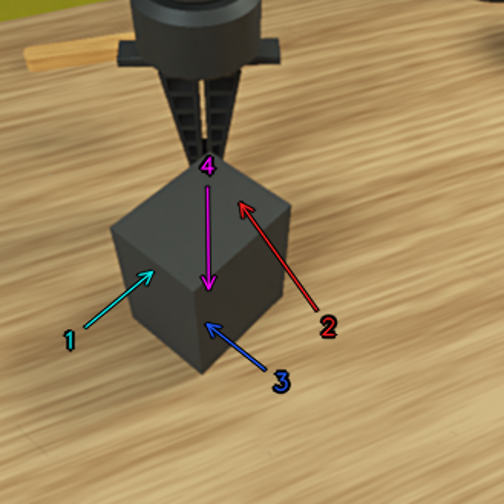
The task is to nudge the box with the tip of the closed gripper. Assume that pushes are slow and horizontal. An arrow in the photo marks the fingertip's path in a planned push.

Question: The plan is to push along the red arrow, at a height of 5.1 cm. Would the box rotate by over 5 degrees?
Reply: Yes
